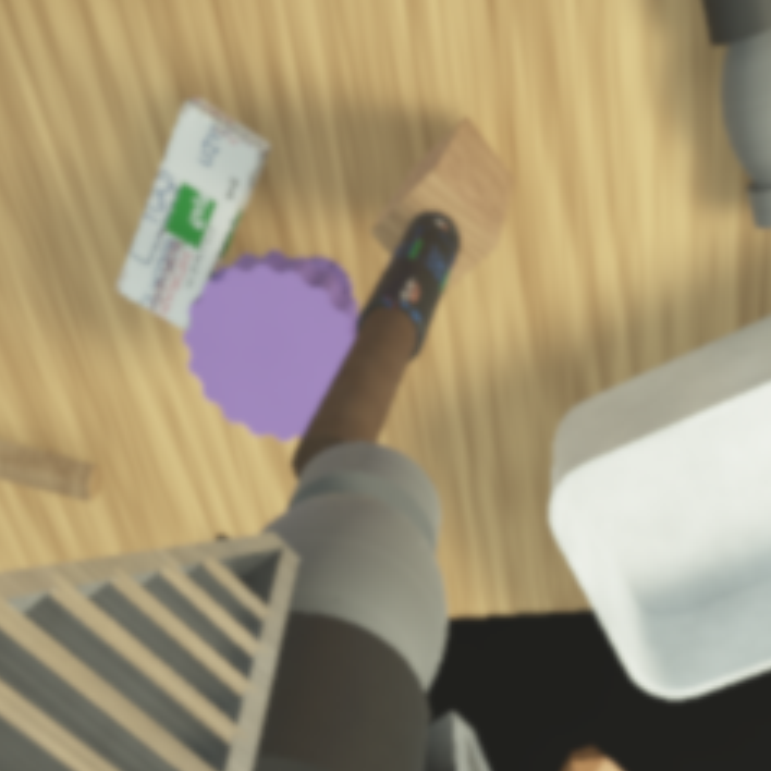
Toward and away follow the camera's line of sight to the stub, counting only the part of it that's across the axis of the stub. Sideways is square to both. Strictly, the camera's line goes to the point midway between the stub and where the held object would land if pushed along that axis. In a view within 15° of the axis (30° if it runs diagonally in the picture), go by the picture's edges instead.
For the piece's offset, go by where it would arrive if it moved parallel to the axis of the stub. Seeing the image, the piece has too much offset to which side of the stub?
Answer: The right
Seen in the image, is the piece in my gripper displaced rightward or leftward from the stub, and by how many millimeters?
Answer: Rightward, 7.3 mm
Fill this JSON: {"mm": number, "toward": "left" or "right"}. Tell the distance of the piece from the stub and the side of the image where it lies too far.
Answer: {"mm": 7.3, "toward": "right"}
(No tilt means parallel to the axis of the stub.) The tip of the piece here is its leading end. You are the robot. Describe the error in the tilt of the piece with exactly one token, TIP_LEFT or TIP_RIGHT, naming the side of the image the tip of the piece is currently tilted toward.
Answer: TIP_LEFT
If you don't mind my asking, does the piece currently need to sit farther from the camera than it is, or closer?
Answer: closer
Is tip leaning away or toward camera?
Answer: away
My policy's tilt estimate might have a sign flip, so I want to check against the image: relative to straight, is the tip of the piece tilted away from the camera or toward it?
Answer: The tip is tilted away from the camera.
